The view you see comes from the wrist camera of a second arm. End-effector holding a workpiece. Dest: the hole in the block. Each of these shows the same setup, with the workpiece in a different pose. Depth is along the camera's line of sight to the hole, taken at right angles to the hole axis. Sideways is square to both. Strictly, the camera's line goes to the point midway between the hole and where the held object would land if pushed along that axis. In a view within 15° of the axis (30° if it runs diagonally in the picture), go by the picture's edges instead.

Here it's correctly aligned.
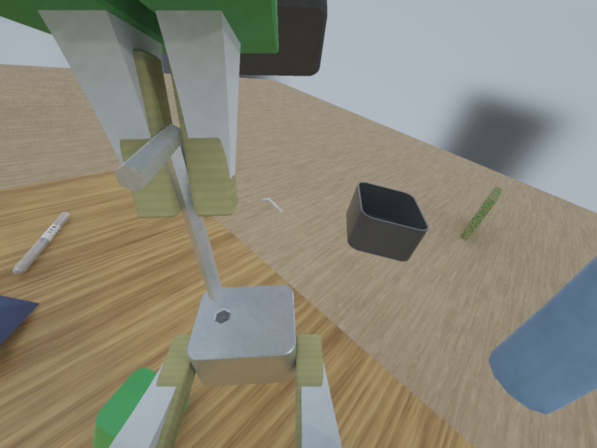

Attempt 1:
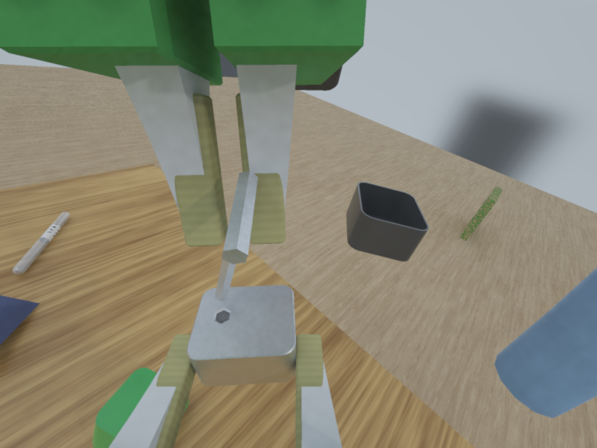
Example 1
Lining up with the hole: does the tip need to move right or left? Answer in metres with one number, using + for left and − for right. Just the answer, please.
0.0012
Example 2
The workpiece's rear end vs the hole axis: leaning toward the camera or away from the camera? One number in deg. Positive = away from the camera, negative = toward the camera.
-18
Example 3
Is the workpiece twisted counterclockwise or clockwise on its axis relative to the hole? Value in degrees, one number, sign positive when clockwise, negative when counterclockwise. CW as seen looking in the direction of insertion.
0
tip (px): [221, 295]
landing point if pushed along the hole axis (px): [223, 304]

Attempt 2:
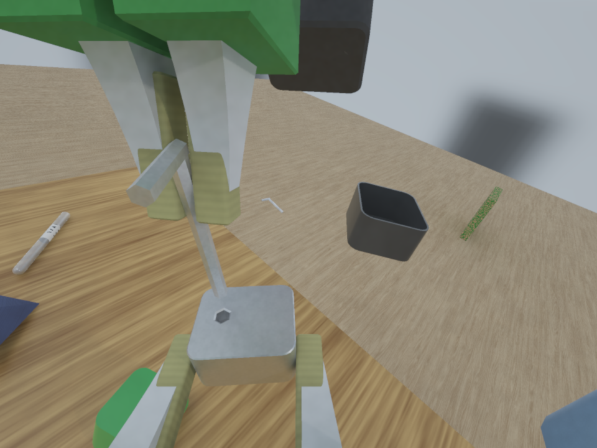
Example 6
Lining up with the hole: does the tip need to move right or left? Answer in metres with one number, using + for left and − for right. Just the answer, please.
0.0014
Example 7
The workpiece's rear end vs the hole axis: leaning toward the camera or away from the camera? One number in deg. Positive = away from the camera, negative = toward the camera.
-1
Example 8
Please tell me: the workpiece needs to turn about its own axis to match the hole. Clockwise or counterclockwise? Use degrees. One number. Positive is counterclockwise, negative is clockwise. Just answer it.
1
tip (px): [221, 293]
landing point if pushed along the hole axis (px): [224, 304]

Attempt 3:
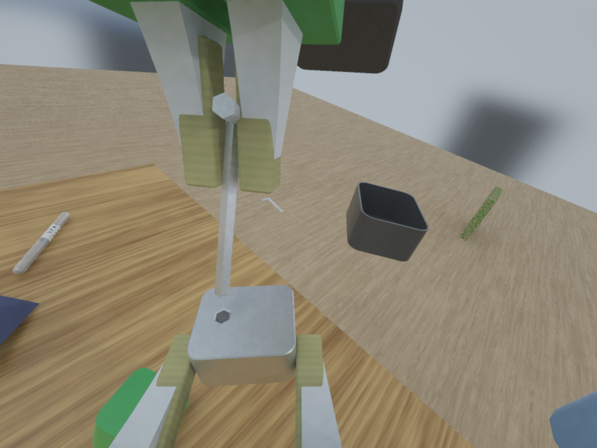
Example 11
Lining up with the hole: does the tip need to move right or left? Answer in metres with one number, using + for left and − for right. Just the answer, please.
0.0014
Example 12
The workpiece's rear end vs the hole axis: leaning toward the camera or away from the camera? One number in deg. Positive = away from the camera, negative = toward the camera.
15
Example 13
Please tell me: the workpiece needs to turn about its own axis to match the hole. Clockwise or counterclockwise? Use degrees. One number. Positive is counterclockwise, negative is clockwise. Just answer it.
-1
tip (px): [221, 293]
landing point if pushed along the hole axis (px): [229, 320]

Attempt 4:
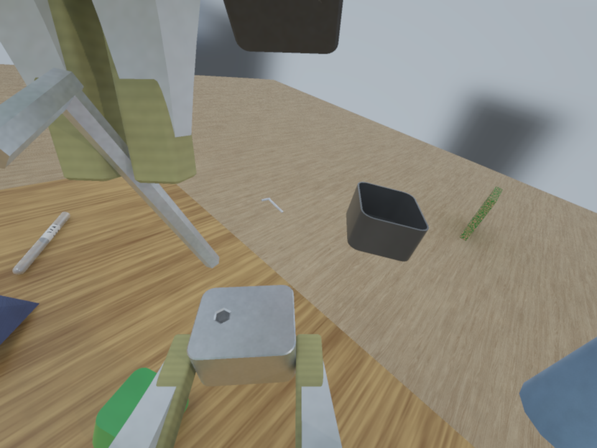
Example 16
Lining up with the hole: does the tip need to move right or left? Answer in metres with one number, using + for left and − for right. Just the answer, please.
0.0015
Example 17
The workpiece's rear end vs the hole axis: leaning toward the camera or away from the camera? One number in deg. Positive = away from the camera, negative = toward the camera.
-6
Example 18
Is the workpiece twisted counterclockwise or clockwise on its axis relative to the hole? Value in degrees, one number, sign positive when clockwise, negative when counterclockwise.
-3
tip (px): [213, 262]
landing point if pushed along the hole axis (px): [226, 309]

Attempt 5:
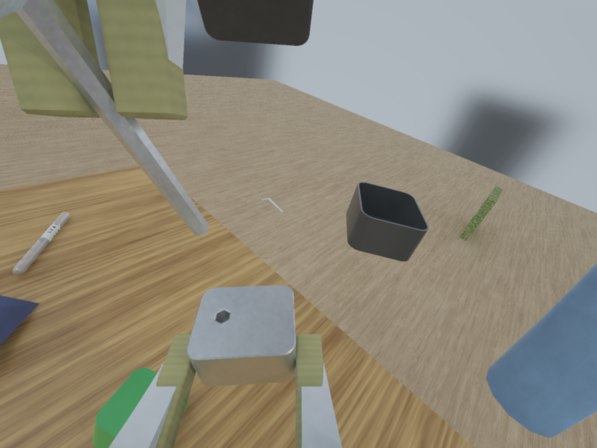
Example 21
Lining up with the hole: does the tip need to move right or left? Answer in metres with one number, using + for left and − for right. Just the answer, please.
0.0009
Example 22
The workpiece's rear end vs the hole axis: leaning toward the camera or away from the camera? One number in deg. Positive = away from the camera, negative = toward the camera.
-10
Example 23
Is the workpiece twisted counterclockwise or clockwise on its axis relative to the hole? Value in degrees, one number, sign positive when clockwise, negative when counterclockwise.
2
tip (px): [201, 229]
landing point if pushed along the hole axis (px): [223, 308]
